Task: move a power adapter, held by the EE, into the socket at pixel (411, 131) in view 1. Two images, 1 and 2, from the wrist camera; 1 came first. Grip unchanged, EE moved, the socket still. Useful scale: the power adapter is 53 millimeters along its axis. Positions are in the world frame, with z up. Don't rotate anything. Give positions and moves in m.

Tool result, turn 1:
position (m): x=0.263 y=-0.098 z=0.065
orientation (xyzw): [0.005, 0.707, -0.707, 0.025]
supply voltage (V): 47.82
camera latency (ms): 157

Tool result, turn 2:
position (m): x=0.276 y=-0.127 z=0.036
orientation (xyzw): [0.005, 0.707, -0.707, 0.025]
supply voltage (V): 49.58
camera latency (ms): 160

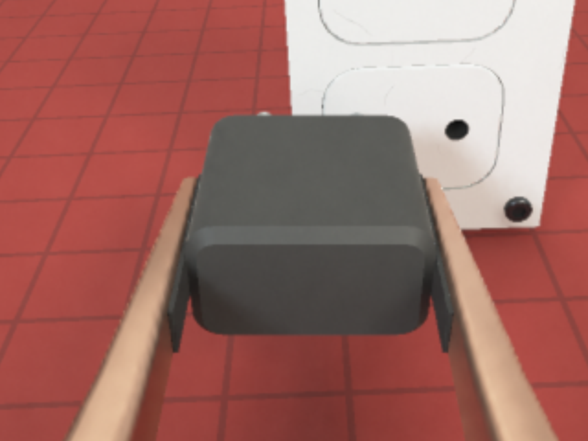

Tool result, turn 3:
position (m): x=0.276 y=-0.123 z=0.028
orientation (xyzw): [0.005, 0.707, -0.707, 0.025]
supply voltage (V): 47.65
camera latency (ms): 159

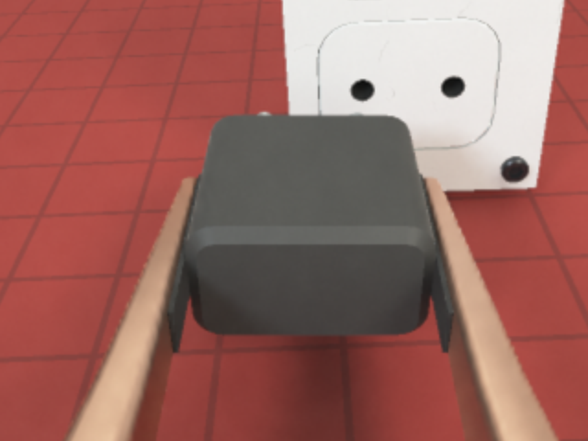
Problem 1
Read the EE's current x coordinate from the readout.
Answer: 0.276
